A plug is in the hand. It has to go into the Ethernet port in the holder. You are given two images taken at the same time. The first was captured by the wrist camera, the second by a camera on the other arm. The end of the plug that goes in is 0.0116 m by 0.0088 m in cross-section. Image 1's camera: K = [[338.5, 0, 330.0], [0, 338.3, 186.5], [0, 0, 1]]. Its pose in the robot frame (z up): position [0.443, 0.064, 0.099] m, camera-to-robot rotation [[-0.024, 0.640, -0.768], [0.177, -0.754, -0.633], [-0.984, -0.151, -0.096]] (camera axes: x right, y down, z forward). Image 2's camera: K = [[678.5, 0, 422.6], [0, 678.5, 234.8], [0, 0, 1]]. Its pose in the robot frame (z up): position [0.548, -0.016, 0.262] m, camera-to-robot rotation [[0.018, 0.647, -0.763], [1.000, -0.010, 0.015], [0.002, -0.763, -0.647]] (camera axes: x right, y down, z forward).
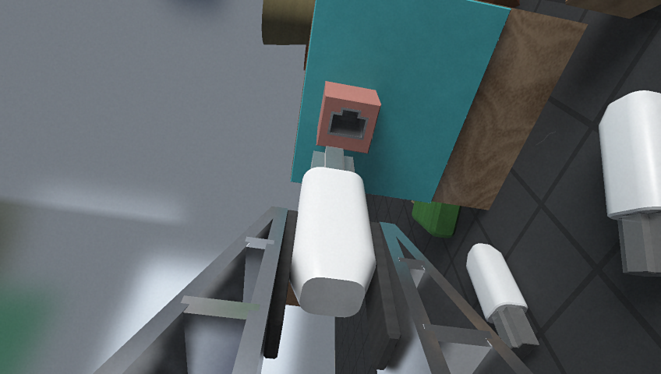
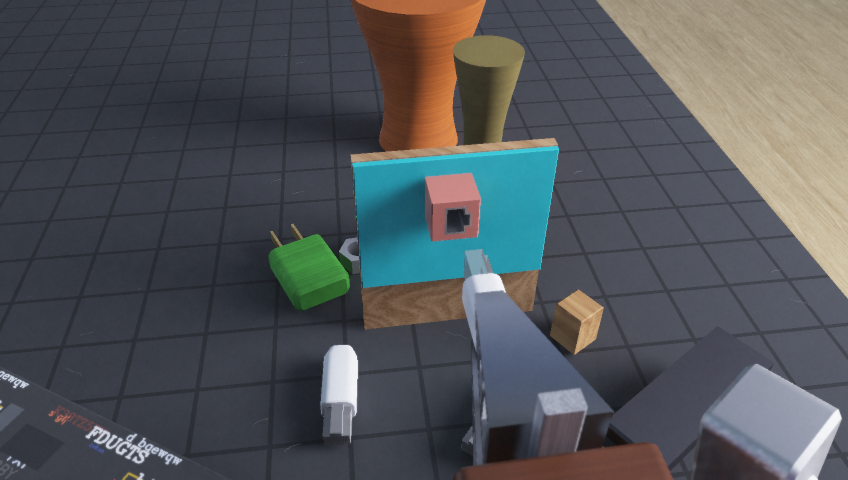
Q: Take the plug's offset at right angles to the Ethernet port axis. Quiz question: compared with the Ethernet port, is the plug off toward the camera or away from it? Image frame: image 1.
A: Toward it
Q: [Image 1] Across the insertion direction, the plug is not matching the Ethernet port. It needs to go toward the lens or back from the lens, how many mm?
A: Back from the lens, 1.7 mm.
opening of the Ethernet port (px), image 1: [347, 126]
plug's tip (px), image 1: [331, 163]
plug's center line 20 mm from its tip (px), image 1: [331, 202]
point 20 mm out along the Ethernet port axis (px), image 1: [350, 149]
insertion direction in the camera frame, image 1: [0.00, -0.53, 0.84]
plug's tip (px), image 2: [472, 261]
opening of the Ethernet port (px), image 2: [455, 220]
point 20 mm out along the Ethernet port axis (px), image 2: [465, 252]
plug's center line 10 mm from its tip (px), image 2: [478, 279]
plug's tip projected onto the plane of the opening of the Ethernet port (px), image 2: [456, 208]
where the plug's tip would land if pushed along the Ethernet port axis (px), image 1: [331, 122]
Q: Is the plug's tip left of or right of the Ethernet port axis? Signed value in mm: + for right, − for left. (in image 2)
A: 1.8
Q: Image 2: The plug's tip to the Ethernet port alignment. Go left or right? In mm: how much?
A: 1.8 mm left
